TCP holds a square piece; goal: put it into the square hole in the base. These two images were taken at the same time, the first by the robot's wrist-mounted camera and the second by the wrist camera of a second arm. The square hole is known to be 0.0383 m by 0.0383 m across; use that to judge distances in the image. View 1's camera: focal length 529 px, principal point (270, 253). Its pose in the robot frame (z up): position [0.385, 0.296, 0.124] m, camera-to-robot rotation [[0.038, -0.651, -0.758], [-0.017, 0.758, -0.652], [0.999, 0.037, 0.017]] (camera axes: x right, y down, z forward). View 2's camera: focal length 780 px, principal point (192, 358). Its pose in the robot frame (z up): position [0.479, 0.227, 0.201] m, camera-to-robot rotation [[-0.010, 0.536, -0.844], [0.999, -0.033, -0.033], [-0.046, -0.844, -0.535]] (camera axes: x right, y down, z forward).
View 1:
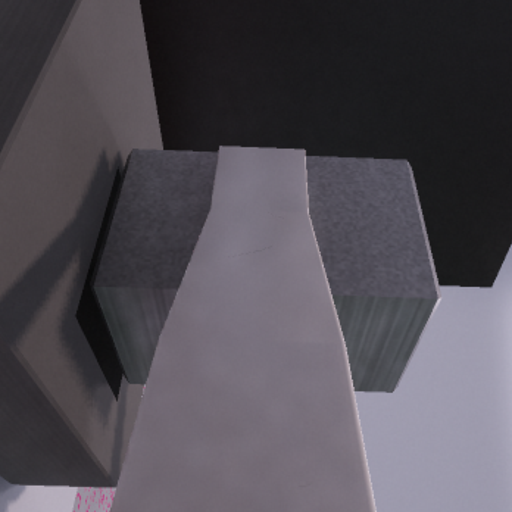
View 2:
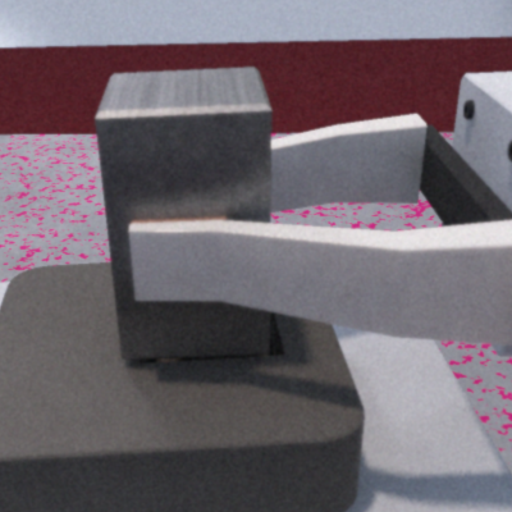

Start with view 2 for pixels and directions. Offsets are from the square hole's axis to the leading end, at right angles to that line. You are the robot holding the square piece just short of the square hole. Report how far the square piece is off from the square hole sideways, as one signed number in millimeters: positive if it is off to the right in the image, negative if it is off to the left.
-3.6 mm

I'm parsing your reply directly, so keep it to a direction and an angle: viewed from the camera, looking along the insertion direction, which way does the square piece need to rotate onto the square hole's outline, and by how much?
counterclockwise 2°

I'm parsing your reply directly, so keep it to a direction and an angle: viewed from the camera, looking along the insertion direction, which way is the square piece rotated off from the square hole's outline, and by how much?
clockwise 2°

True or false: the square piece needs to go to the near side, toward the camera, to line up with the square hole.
False

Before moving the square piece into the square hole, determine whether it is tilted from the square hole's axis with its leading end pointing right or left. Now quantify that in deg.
0 degrees
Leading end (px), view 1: (126, 268)
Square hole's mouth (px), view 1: (117, 287)
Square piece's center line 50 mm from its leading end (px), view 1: (345, 276)
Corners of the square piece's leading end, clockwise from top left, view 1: (127, 156), (149, 257), (124, 376), (89, 284)
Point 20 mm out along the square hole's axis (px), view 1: (206, 290)
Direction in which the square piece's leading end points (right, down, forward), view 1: [-1.00, -0.04, -0.02]
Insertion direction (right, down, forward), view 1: [-1.00, -0.04, -0.02]
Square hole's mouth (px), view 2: (208, 323)
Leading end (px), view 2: (195, 322)
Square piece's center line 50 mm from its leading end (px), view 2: (186, 144)
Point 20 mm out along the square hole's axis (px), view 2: (205, 258)
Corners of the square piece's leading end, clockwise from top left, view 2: (135, 295), (255, 290), (264, 354), (127, 359)
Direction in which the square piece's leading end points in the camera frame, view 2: [0.05, 0.84, 0.54]
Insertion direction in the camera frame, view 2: [0.05, 0.84, 0.54]
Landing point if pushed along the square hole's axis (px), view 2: (195, 328)
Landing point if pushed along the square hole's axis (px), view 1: (118, 268)

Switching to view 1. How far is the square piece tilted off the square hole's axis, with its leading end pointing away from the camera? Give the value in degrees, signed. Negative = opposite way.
0

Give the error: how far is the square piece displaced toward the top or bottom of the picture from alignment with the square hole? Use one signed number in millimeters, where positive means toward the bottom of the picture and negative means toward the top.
-4.3 mm
